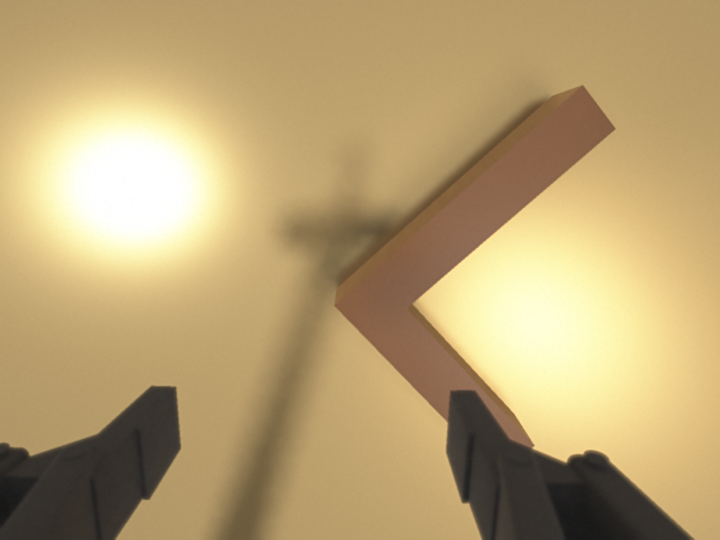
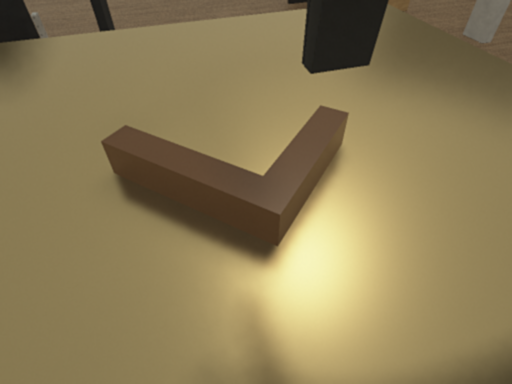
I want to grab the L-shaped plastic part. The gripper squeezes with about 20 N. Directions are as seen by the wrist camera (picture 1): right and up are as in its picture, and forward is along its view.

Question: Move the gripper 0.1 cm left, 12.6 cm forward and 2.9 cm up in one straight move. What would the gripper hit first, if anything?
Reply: The L-shaped plastic part
